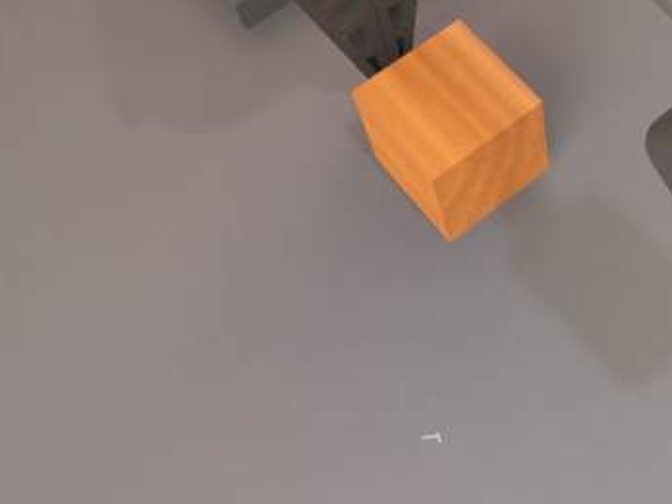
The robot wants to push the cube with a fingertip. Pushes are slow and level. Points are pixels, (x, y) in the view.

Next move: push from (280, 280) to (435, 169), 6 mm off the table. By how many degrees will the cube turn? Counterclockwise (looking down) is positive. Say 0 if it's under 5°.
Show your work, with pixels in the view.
In the view, it goes mostly right.
The center of mass is at (454, 131). Projected to the push's height, it's at (459, 153).
The push's line passes through the center of mass.
Pushing right, through the center of mass, slides it with almost no turn.
Answer: 0
